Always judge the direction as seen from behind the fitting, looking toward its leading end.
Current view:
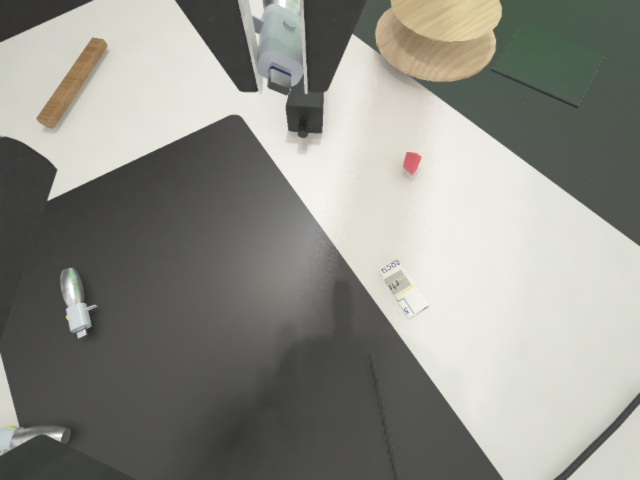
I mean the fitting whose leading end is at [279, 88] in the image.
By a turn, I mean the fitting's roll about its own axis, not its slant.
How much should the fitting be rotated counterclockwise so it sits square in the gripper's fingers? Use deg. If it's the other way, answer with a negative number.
-29
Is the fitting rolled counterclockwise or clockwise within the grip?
Counterclockwise
